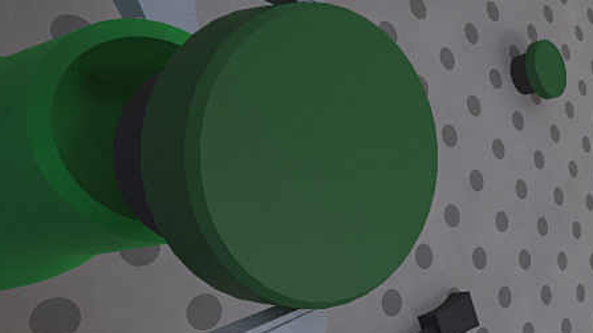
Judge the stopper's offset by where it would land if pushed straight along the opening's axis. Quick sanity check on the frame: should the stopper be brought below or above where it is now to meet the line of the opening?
Above
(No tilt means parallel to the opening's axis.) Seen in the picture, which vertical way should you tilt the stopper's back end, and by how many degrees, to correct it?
Up, 9°
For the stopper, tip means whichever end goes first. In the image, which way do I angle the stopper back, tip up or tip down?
Tip down
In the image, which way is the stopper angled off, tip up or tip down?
Tip up
